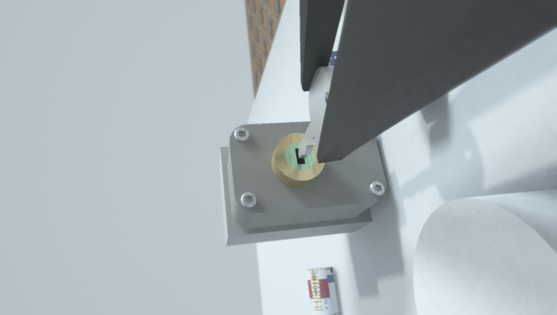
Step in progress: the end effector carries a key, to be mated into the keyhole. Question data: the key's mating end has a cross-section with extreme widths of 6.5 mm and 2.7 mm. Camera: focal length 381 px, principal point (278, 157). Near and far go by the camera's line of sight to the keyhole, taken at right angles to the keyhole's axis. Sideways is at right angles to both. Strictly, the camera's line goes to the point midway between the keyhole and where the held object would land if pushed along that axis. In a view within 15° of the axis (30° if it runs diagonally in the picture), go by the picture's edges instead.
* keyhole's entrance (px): (300, 156)
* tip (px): (301, 155)
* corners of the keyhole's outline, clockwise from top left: (294, 148), (302, 148), (305, 163), (297, 164)
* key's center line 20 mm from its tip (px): (313, 135)
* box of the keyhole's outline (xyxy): [294, 148, 305, 164]
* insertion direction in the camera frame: [-0.15, 0.38, 0.91]
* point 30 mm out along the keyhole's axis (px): (318, 122)
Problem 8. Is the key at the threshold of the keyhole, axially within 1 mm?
yes
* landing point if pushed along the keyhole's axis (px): (301, 155)
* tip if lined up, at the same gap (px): (300, 156)
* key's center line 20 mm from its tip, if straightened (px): (313, 134)
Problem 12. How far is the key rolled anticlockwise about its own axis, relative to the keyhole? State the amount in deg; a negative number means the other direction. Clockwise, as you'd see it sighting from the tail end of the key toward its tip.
2
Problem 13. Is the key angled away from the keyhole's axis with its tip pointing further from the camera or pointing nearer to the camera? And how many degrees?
1° further
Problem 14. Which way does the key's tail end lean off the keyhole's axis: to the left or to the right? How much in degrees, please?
0°
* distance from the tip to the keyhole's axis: 0.7 mm
